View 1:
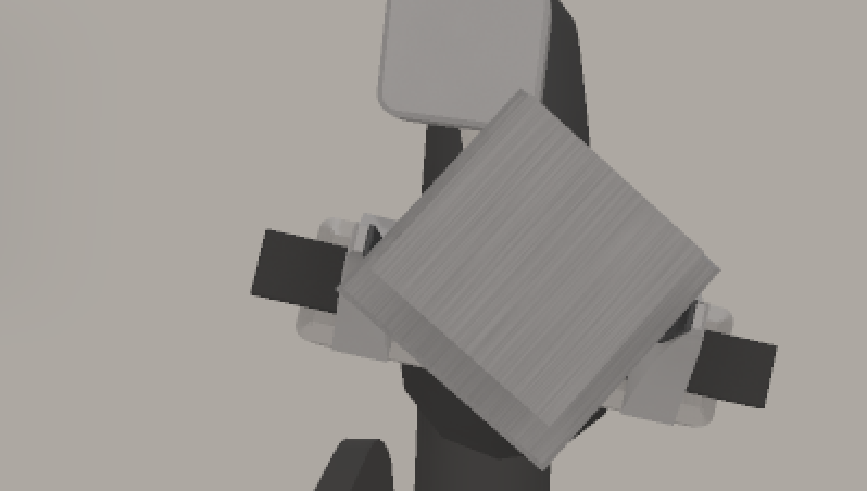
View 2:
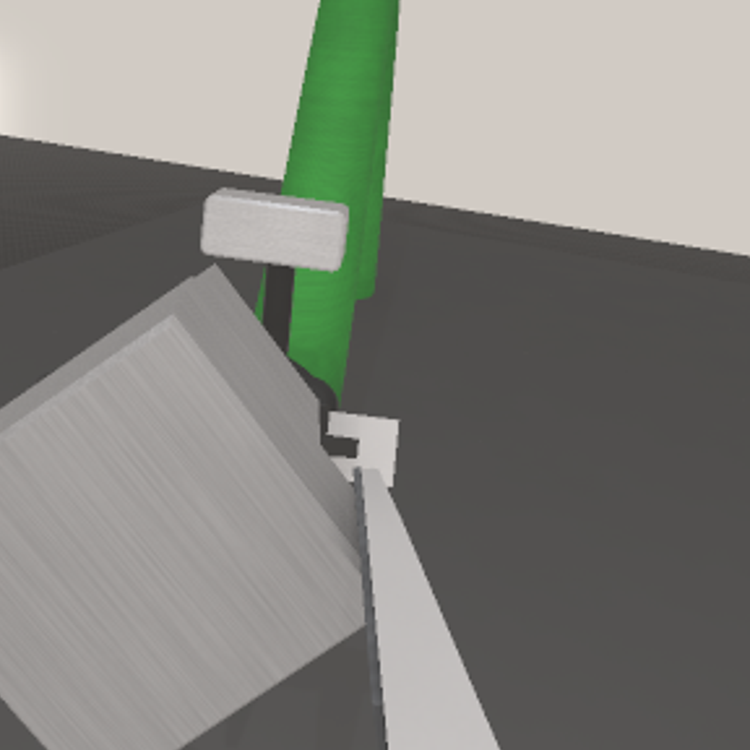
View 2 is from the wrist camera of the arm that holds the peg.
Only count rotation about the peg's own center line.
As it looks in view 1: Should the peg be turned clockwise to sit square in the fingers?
no
